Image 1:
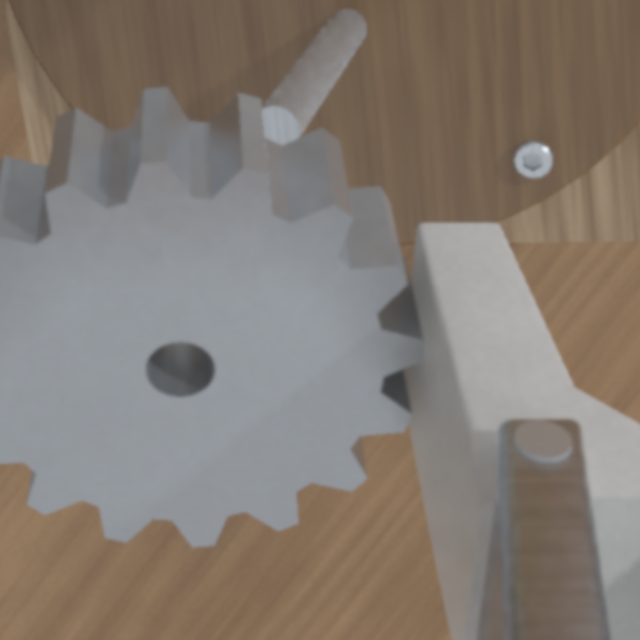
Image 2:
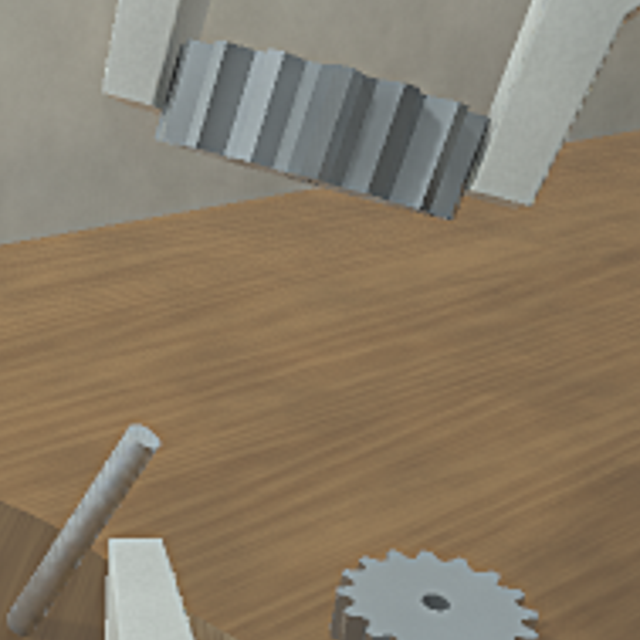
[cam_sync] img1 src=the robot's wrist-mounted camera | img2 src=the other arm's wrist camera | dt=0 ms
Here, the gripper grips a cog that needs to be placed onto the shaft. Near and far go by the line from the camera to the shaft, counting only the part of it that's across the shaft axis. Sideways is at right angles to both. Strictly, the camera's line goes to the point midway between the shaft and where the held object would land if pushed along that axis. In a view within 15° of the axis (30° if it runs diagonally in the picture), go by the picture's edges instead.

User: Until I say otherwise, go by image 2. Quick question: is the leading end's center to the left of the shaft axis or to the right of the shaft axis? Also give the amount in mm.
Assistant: left, 1.8 mm
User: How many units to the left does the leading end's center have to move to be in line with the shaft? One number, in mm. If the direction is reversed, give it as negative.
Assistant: -1.8
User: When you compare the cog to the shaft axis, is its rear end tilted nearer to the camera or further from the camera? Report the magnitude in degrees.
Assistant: further, 11°
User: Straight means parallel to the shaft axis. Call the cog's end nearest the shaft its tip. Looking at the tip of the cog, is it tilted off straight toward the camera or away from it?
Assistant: Toward
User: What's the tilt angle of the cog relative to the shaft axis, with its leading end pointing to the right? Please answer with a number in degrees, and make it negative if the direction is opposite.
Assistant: 16
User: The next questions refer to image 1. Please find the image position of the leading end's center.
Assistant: (180, 285)
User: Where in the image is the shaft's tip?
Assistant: (275, 129)
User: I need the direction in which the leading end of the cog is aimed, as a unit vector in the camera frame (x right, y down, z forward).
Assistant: [0.00, -0.51, 0.86]
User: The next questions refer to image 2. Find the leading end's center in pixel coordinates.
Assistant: (300, 179)
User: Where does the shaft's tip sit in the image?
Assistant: (144, 436)
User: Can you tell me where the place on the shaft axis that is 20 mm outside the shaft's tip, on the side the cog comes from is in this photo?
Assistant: (200, 351)
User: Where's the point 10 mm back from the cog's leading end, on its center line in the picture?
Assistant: (322, 114)
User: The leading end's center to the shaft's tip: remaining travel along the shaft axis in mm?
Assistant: 53.2 mm
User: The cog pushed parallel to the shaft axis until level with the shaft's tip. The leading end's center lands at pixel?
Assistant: (136, 431)
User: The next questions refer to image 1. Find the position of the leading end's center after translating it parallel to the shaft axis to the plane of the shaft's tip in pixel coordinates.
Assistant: (288, 128)
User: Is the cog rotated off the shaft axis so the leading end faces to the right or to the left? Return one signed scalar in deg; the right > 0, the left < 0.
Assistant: -16
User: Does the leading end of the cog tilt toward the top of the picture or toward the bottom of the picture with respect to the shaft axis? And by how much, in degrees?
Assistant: up, 10°
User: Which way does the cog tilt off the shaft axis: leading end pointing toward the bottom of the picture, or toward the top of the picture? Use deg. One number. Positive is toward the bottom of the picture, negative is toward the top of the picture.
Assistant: -10
